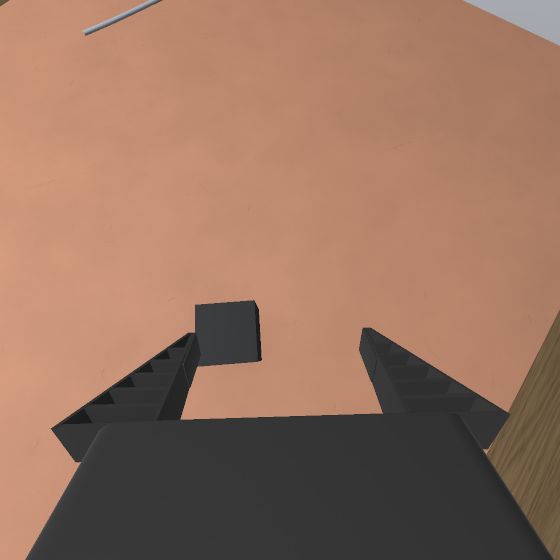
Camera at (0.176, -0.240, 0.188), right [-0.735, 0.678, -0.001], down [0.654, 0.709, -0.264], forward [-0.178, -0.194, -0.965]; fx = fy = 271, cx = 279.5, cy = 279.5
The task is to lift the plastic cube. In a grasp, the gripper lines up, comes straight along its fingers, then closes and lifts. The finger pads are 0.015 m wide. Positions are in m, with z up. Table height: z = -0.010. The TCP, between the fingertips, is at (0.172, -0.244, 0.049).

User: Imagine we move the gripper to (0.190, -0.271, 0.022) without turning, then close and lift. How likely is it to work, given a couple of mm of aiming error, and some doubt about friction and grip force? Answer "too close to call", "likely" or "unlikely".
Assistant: likely

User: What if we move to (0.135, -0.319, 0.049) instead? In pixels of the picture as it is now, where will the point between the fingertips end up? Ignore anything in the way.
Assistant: (238, 201)

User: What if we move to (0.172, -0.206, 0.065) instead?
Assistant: (342, 409)
